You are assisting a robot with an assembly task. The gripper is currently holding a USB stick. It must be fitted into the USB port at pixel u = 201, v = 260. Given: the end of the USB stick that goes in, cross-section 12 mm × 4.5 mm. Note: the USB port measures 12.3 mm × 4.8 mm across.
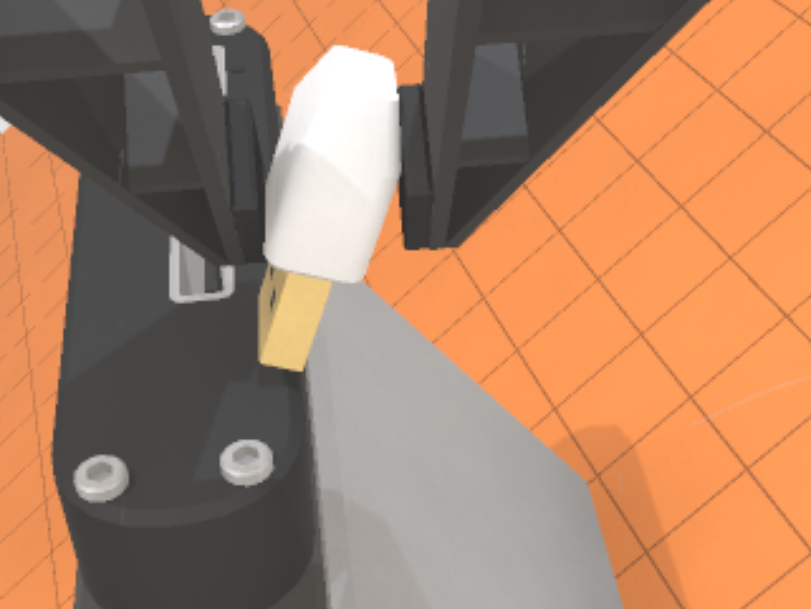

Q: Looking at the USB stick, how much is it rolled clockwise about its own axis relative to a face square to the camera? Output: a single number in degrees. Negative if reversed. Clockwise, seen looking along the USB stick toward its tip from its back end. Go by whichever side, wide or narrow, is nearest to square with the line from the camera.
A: -11
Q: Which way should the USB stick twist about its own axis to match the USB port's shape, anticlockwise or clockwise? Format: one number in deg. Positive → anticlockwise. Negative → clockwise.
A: 2
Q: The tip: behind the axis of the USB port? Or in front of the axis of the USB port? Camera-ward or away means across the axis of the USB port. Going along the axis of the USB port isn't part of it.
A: in front
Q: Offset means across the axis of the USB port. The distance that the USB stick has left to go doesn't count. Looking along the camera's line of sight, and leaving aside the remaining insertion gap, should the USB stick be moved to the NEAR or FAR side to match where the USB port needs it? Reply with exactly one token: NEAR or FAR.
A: FAR
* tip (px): (279, 333)
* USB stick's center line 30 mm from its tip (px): (363, 76)
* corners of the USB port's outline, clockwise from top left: (179, 230), (221, 226), (223, 292), (179, 296)
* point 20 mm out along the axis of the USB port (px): (175, 106)
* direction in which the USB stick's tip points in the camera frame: [-0.29, 0.79, 0.55]
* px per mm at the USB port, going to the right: 9.0
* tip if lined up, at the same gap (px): (198, 243)
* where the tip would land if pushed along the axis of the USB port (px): (282, 350)
